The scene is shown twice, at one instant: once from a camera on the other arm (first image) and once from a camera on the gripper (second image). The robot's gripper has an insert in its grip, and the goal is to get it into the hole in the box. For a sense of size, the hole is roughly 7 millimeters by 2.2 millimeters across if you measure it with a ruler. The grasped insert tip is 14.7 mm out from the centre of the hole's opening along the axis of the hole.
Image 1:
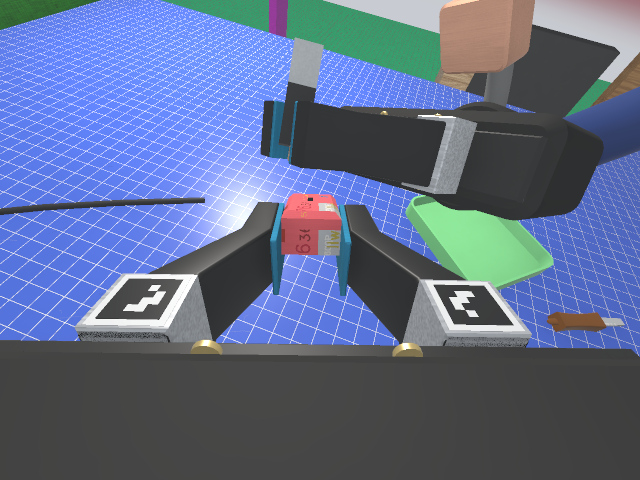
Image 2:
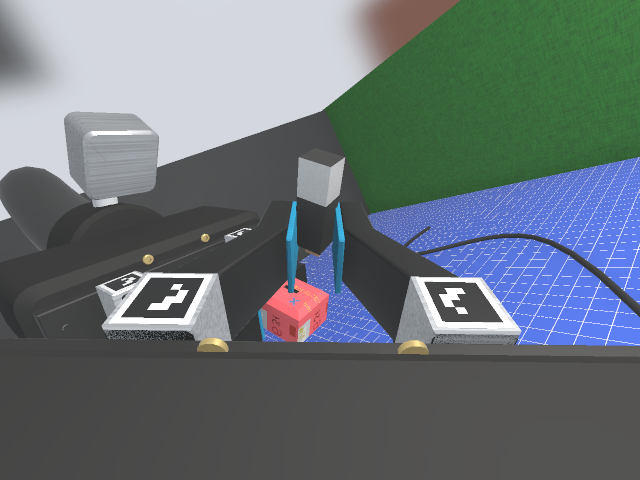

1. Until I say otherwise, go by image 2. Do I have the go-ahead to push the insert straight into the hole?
No. Tilt the insert's rear end 12° away from the viewer, pivoting on its tip. Turn it 6° clockwise, as seen from its rear end. Move the insert 7.8 mm to the left and 5.3 mm toward the viewer. Then slide it straight in.

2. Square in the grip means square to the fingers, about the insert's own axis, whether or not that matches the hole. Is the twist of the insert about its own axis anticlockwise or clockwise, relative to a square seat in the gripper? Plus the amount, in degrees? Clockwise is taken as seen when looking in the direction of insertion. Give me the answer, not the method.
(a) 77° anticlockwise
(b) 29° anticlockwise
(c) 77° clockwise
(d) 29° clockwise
d

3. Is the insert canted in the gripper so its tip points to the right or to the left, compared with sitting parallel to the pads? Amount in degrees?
4° left
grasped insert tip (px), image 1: (289, 160)
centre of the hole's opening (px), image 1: (310, 199)
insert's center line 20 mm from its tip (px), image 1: (298, 108)
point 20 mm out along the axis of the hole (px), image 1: (311, 148)
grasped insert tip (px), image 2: (312, 253)
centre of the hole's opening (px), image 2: (291, 289)
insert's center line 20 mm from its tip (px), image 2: (316, 212)
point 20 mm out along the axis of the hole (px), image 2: (293, 246)
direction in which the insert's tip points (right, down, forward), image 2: [-0.09, 0.78, 0.61]
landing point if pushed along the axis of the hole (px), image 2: (310, 282)
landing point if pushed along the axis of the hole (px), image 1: (289, 196)
